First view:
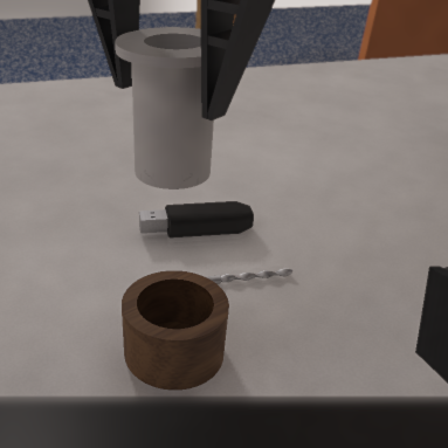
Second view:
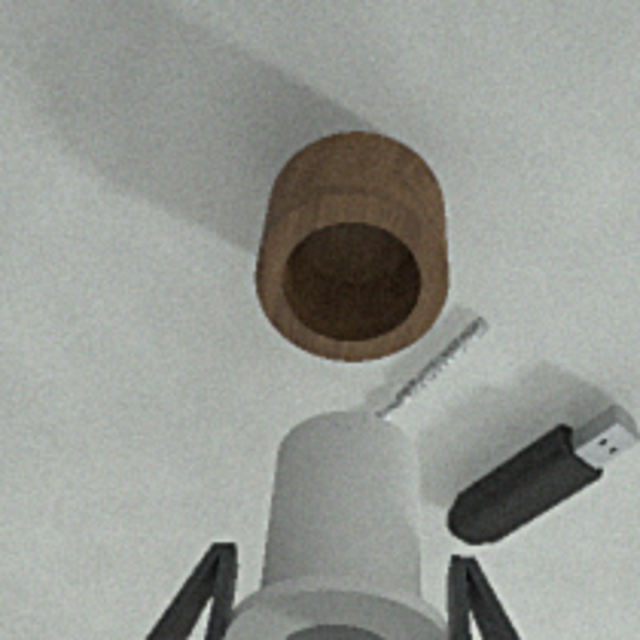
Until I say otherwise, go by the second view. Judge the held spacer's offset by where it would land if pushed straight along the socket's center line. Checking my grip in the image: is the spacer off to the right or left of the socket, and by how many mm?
Right, 1.0 mm

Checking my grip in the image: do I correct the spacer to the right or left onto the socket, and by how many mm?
Left, 1.0 mm

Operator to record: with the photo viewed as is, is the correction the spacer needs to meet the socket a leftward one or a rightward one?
Leftward

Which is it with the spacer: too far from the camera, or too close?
Too close to the camera, 1.3 mm.
